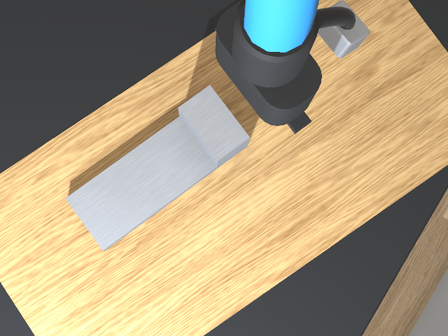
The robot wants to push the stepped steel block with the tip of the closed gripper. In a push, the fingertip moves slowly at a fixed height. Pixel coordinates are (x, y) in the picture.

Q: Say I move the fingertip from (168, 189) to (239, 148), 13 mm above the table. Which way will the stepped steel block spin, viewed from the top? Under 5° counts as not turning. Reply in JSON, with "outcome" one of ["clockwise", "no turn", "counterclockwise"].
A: {"outcome": "counterclockwise"}
